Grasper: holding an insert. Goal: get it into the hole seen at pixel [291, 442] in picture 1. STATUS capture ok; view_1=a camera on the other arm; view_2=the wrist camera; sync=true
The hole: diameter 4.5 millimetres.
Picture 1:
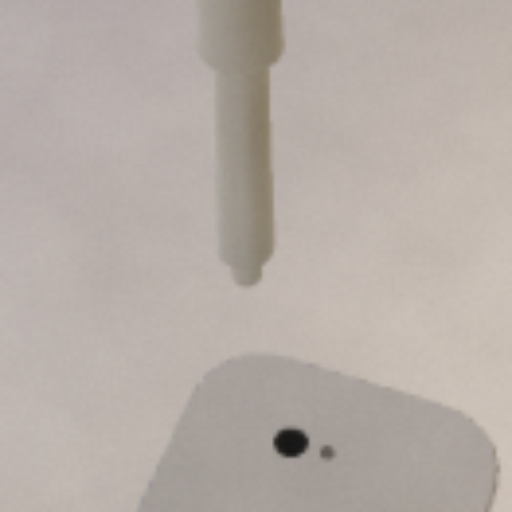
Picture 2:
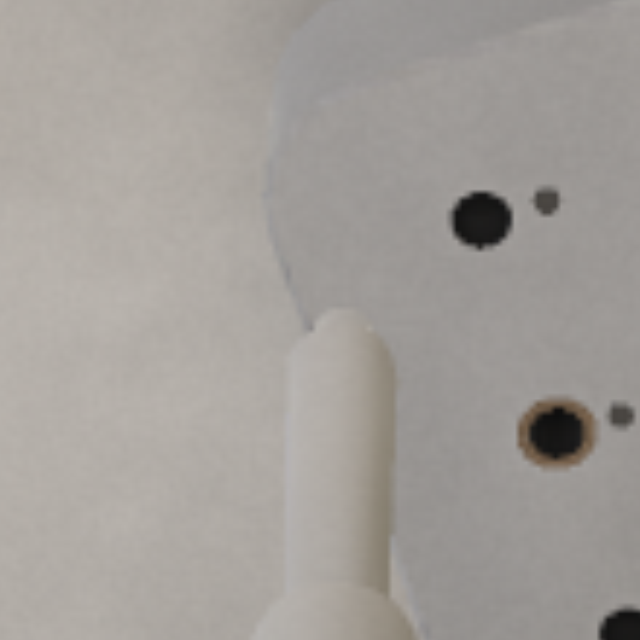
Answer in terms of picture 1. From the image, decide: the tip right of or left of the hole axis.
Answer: Left
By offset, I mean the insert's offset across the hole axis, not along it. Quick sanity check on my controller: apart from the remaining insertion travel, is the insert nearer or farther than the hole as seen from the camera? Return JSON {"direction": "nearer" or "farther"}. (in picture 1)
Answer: {"direction": "farther"}
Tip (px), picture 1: (246, 275)
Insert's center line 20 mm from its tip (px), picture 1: (243, 167)
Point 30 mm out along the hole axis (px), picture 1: (293, 314)
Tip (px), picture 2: (343, 332)
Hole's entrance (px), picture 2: (481, 220)
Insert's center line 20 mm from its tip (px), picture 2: (339, 481)
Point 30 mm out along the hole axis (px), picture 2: (496, 408)
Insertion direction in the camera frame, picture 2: [-0.03, -0.36, 0.93]
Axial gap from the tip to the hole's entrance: 25.7 mm
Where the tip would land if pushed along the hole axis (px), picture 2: (347, 178)
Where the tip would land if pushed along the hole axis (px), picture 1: (249, 386)
